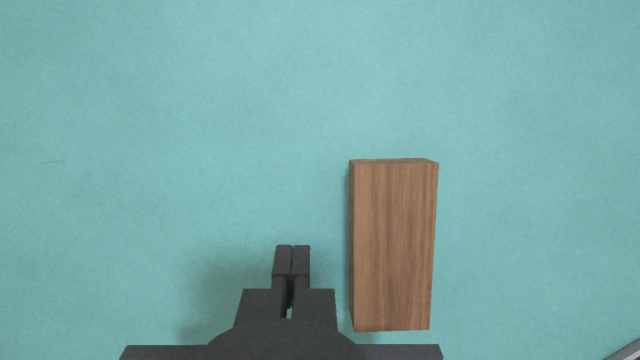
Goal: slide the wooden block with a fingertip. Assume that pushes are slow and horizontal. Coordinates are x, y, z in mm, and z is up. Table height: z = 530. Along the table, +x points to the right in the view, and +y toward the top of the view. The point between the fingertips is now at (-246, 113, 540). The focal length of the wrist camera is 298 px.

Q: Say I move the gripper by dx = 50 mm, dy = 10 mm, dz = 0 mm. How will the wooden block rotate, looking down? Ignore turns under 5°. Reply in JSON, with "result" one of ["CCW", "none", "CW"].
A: {"result": "none"}
